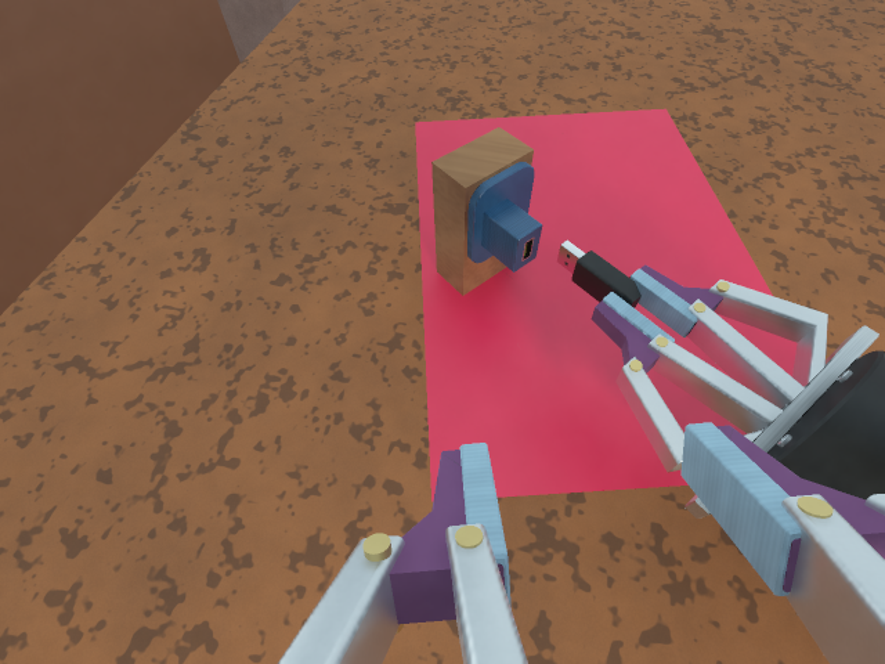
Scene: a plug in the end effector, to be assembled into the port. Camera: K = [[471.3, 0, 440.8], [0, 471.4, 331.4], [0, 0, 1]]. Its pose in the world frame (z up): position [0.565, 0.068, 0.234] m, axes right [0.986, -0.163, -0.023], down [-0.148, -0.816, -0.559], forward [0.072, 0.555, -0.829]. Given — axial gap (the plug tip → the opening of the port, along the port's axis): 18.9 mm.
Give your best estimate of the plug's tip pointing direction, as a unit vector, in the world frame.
[-0.50, 0.87, 0.00]
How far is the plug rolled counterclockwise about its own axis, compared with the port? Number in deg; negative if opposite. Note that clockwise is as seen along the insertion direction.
+1.3
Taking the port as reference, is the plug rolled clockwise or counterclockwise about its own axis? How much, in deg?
counterclockwise, 1.3°
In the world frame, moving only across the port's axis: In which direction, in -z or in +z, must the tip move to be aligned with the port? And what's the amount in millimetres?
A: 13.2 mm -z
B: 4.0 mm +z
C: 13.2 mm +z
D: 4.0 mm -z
A
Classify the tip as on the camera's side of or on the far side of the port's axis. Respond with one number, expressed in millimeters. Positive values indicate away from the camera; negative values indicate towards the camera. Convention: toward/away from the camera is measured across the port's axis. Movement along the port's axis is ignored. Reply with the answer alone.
-9.5
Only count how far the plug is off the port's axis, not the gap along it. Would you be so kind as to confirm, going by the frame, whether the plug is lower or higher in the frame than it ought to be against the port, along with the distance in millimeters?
Higher, 9.3 mm
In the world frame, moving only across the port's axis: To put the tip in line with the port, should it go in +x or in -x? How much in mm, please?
-x, 1.1 mm
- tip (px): (561, 250)
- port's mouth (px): (527, 249)
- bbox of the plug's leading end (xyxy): [556, 239, 567, 261]
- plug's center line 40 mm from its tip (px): (629, 302)
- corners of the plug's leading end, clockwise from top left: (560, 244), (567, 239), (562, 257), (556, 261)
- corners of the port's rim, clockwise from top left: (525, 243), (533, 238), (529, 255), (522, 260)
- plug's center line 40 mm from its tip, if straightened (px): (629, 302)
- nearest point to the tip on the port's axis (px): (554, 270)
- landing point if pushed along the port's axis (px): (533, 229)
